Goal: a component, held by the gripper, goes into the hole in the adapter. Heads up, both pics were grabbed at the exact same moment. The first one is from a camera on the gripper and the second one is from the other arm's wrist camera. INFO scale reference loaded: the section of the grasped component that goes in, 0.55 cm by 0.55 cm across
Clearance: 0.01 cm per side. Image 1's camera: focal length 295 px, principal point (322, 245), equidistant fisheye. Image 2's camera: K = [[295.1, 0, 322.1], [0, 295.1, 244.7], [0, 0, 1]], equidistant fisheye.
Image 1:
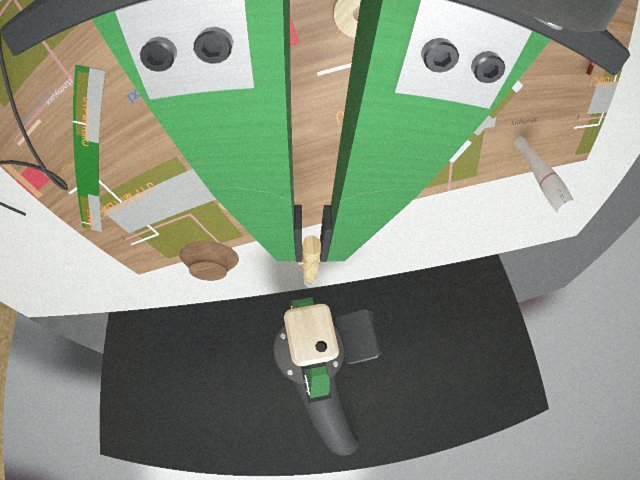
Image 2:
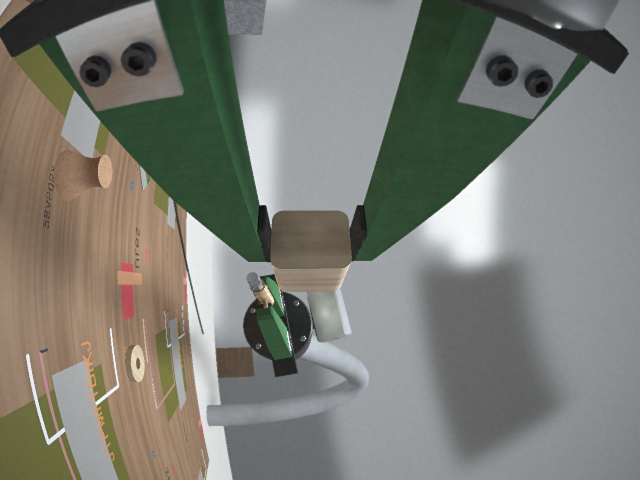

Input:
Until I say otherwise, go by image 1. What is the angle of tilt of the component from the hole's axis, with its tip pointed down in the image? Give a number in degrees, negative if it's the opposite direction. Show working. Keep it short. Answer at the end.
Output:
Tip at (309, 281)
30 mm back along its center line: (310, 262)
If it were straight, that would be at (310, 260)
The difference has a component of 2.1 px down in the image
At about 2.25 px/mm, that's 2.1 / 2.25 = 0.9 mm
Its tail end leans asin(0.9 / 30) = 2° that way, so its tip points up in the image
So: -2
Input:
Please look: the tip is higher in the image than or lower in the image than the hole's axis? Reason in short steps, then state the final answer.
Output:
Tip at (309, 281), hole at (321, 346)
Gap along the axis ≈ 0.2 mm
Pushed straight in, it lands at (309, 281)
Its miss has a component of 64.6 px up in the image
Scale that way ≈ 1.96 px/mm
Offset = 64.6 / 1.96 = 33.0 mm
So: higher
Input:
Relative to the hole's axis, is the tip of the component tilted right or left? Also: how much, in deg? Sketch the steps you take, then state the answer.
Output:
Tip at (309, 281)
30 mm back along its center line: (310, 262)
If it were straight, that would be at (310, 260)
The difference has a component of 0.1 px left
At about 2.41 px/mm, that's 0.1 / 2.41 = 0.0 mm
Its tail end leans asin(0.0 / 30) = 0° that way
So: 0°
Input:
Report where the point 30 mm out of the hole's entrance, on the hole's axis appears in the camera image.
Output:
(325, 340)
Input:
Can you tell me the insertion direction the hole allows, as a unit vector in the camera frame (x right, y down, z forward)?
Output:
[-0.06, 0.41, 0.91]
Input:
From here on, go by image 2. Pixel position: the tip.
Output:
(252, 277)
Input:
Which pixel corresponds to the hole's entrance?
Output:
(324, 275)
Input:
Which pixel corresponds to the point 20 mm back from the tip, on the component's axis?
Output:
(259, 289)
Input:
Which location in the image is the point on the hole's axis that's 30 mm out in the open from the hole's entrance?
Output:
(321, 292)
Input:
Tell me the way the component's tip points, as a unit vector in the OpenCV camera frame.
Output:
[0.03, -0.40, -0.92]
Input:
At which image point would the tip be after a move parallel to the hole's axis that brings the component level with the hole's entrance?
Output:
(252, 277)
